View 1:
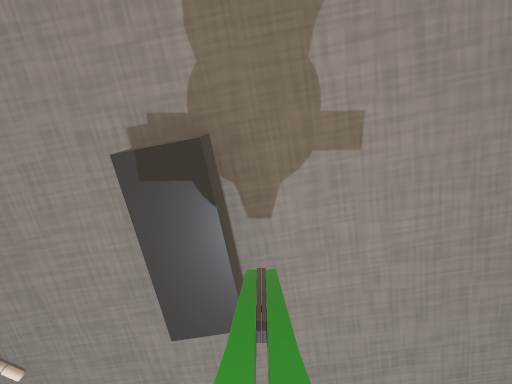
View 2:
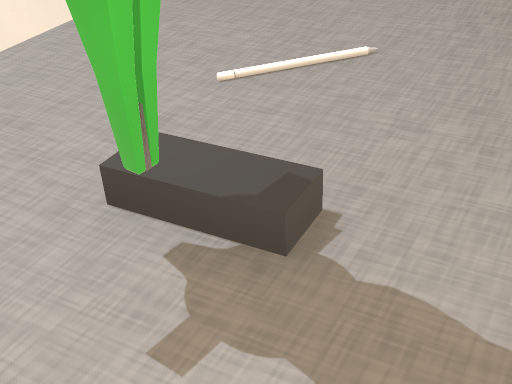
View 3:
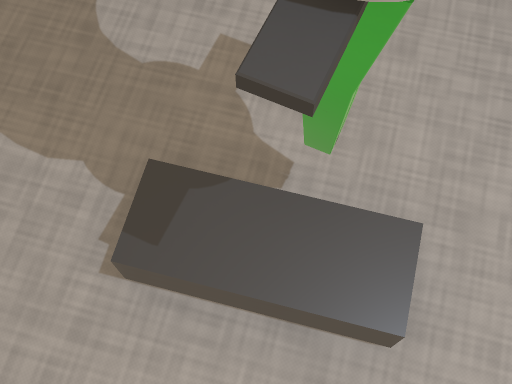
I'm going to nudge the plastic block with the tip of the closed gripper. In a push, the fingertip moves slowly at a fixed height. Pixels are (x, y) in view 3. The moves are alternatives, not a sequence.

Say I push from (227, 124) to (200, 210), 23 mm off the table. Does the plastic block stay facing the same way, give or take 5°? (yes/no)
no

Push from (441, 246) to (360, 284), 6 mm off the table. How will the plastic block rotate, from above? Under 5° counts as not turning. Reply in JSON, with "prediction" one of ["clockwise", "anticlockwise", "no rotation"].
{"prediction": "clockwise"}

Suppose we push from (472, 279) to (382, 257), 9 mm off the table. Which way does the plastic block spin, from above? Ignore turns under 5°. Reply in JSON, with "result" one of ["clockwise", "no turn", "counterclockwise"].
{"result": "no turn"}

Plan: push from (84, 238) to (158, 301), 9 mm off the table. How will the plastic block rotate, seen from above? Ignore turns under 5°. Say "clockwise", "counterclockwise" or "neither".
counterclockwise

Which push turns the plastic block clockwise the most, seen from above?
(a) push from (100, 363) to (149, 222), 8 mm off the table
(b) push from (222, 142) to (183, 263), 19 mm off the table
(a)

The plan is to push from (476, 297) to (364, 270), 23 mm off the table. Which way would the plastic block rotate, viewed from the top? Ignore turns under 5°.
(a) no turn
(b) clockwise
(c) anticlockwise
a

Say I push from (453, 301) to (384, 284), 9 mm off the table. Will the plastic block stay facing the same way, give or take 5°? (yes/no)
yes

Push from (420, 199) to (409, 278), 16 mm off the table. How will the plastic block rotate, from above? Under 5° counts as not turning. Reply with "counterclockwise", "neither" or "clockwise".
clockwise

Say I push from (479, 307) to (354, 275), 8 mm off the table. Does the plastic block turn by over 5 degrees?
No.
